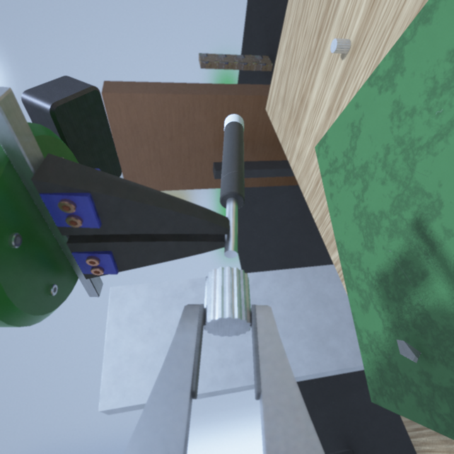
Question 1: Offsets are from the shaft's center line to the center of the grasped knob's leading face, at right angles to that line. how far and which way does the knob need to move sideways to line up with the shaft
1.2 mm right

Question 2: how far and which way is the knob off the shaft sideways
1.2 mm left

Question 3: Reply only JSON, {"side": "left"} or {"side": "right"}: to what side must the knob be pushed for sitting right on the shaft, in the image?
{"side": "right"}

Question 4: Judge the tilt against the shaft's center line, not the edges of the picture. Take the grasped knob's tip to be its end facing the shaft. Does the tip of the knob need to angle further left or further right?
Further right

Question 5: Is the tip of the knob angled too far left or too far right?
Too far left
